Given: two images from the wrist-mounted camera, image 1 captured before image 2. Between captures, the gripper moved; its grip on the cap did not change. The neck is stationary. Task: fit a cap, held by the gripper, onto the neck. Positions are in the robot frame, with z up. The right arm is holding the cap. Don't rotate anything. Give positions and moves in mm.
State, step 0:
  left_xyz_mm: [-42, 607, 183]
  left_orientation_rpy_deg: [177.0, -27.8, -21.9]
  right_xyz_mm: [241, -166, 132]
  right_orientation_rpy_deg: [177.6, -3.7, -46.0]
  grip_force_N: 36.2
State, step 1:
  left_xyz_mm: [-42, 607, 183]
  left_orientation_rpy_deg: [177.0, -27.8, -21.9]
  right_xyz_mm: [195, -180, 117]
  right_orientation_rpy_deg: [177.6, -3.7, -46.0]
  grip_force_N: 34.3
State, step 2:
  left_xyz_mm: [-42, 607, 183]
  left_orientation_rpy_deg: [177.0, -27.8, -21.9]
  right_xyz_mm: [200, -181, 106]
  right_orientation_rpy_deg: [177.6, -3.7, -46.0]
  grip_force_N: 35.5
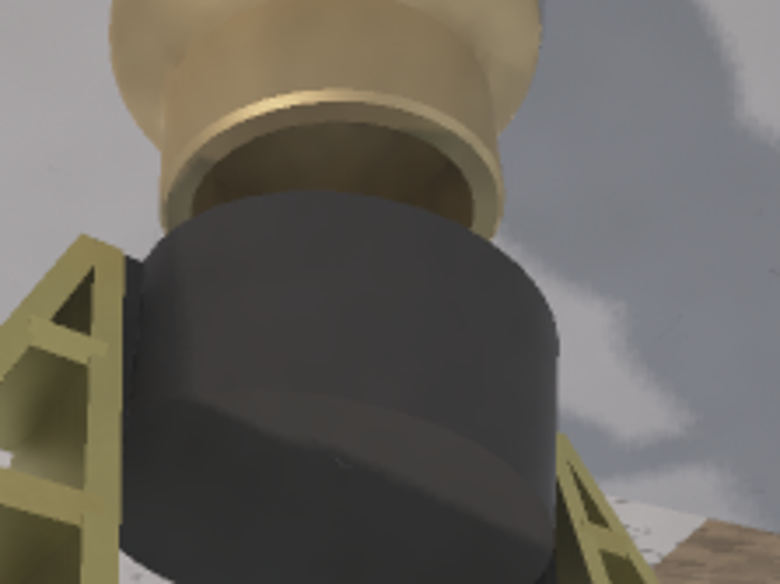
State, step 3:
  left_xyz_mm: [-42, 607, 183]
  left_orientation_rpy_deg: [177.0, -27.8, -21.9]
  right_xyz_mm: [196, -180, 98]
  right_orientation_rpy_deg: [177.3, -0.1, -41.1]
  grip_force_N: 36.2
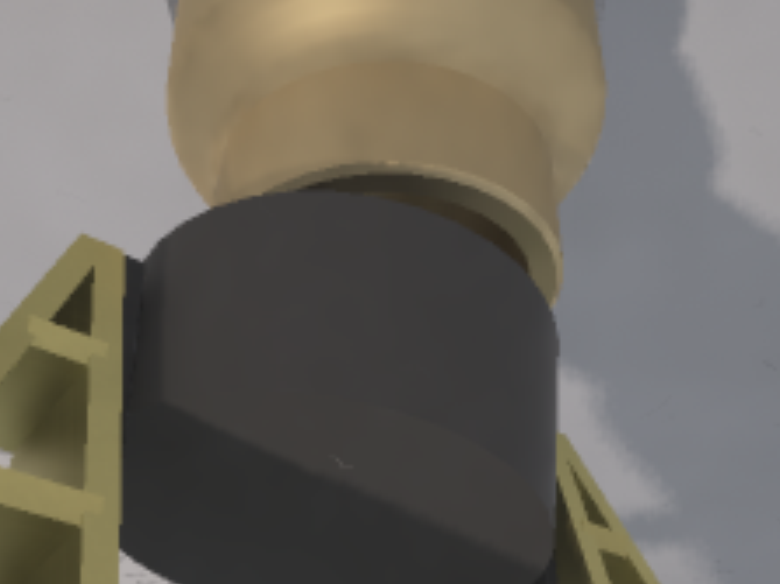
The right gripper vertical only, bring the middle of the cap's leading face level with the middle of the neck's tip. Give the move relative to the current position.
[0, 0, -8]
